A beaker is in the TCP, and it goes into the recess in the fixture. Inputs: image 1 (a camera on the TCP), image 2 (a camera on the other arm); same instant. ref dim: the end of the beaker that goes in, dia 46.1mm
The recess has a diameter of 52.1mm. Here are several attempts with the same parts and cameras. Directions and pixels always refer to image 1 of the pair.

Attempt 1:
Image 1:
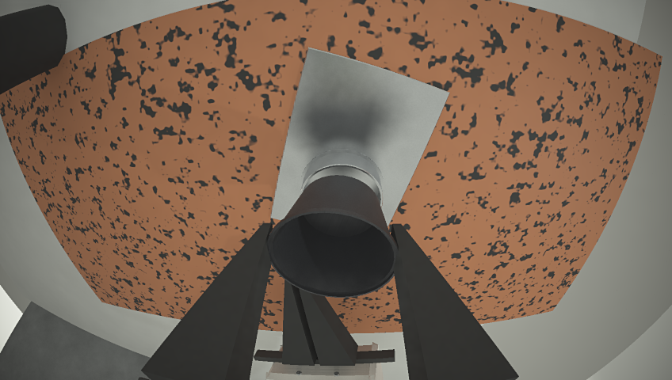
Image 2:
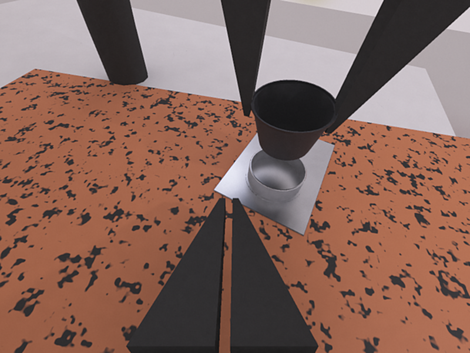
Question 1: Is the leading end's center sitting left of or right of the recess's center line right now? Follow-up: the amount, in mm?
left, 1 mm
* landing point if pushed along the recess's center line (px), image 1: (340, 186)

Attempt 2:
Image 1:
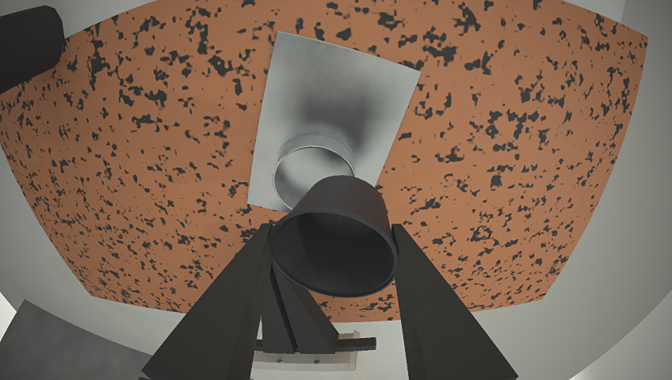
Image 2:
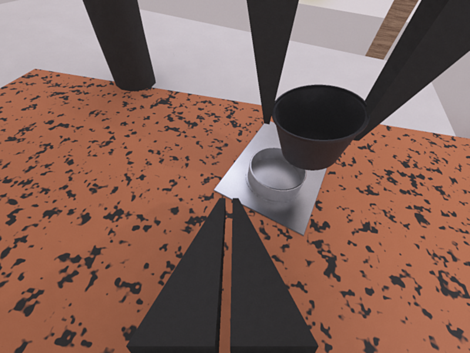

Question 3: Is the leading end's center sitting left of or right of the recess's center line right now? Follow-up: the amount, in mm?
right, 20 mm
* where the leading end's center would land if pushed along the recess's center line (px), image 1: (345, 182)
